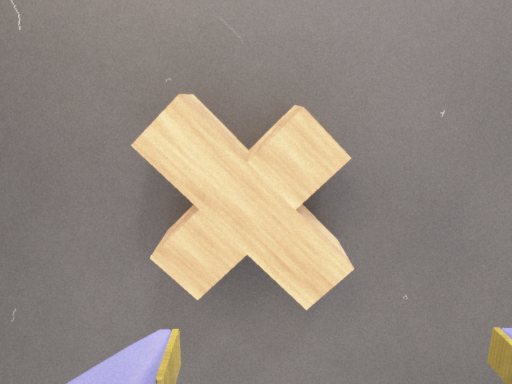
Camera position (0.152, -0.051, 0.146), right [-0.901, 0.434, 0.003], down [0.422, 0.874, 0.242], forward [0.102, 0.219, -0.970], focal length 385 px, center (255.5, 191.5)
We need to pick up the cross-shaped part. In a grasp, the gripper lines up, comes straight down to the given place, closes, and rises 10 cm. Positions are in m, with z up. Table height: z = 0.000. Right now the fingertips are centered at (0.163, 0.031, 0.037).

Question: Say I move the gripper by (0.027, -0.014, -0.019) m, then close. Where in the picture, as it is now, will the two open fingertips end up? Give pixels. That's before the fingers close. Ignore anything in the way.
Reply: (109, 311) and (378, 310)

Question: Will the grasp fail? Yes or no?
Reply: Yes

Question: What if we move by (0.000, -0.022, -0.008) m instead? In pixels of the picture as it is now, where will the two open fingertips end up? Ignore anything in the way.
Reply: (153, 279) and (455, 277)

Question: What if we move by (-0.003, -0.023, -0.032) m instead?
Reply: (175, 244) and (431, 243)
